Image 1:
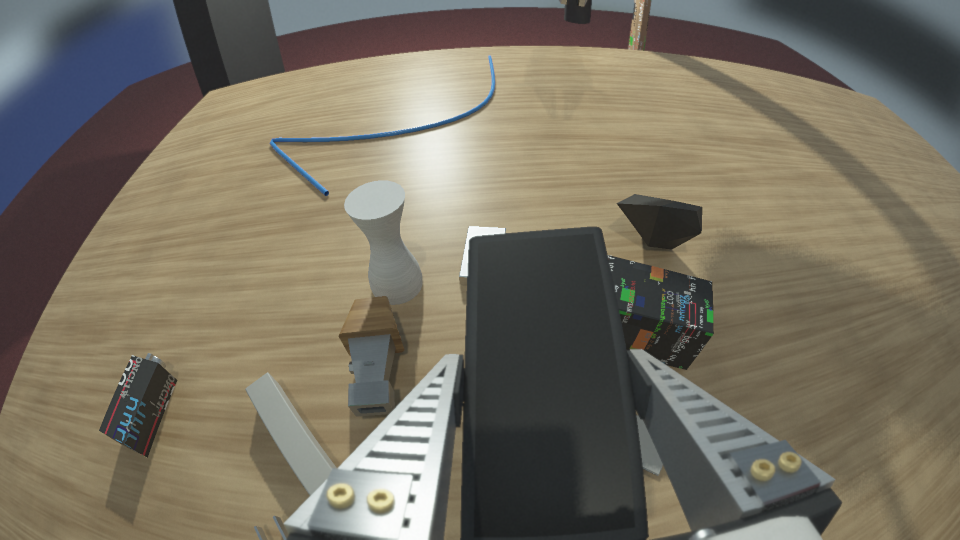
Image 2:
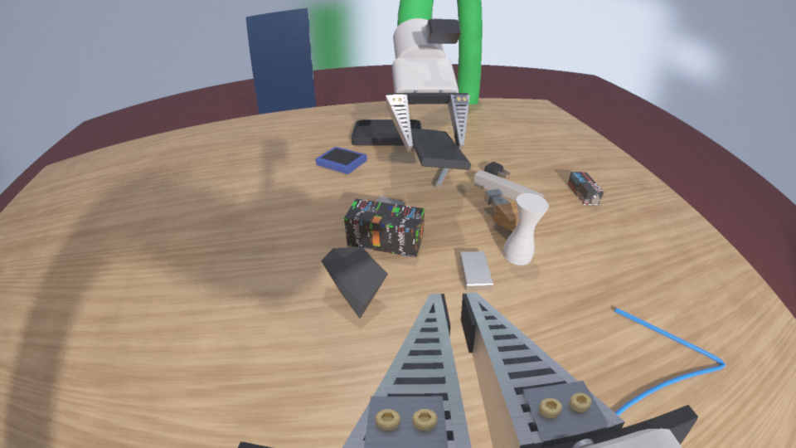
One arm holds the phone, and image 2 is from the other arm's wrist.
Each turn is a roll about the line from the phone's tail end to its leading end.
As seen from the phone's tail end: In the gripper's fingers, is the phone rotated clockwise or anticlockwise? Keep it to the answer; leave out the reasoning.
anticlockwise

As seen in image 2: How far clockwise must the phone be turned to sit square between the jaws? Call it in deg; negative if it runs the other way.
-6.7

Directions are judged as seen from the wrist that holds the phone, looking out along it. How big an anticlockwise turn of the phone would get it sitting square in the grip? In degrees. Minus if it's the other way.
-6.7
